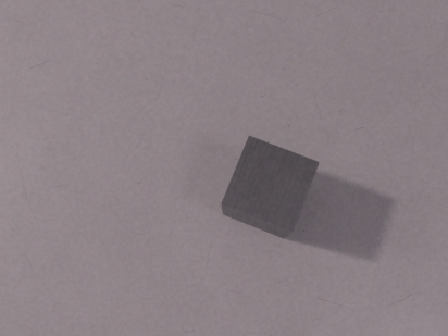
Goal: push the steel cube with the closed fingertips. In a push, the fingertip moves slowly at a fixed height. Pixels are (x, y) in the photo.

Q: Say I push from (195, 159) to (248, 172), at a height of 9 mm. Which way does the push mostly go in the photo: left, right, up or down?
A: right

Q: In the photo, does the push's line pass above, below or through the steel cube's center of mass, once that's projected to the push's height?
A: Above it

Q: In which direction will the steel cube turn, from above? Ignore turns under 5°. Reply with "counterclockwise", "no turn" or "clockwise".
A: clockwise
